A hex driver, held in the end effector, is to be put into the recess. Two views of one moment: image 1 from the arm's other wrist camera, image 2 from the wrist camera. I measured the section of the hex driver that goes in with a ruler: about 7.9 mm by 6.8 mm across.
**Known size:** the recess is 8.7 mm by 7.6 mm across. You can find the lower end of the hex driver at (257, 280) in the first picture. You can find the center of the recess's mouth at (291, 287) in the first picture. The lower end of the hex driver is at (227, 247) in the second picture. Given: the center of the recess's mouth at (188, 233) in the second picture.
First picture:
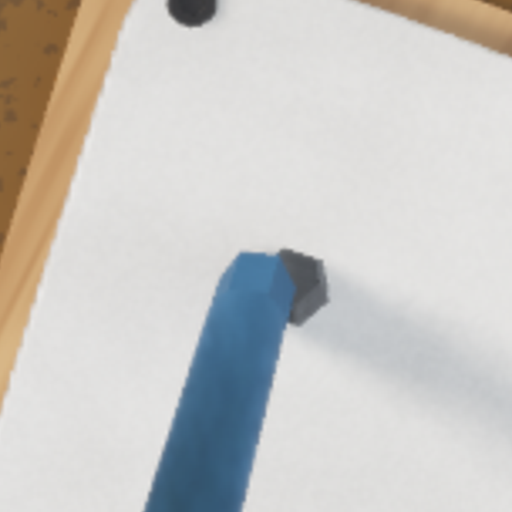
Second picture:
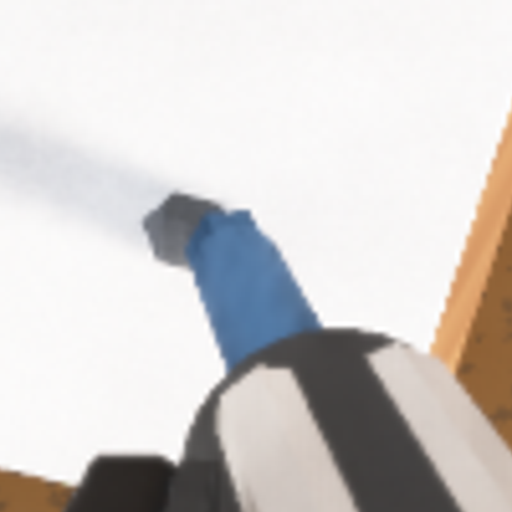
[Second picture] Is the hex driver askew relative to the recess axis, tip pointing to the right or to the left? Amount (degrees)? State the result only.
Left, 7°
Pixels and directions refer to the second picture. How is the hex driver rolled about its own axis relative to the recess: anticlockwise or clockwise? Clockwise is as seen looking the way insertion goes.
Anticlockwise
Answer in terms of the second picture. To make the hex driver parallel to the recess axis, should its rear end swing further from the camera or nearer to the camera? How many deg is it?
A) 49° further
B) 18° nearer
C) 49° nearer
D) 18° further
D
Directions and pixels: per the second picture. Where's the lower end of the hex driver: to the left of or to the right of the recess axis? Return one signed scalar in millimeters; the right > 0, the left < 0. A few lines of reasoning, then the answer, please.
Tip at (227, 247), recess at (188, 233)
Gap along the axis ≈ 1.3 mm
Pushed straight in, it lands at (229, 241)
Its miss has a component of 41.0 px to the right
Scale that way ≈ 11.1 px/mm
Offset = 41.0 / 11.1 = 3.7 mm
=> 3.7
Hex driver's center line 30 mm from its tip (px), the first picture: (216, 427)
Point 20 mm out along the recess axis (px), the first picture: (314, 328)
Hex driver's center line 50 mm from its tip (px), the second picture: (294, 389)
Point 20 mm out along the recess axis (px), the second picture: (162, 341)
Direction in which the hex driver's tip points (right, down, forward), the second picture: [-0.24, -0.25, 0.94]
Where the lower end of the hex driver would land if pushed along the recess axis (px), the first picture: (256, 278)
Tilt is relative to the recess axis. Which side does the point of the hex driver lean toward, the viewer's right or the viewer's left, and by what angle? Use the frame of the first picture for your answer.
The viewer's right, 11°
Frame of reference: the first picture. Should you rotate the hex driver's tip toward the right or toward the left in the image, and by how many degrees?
Toward the left, 11°
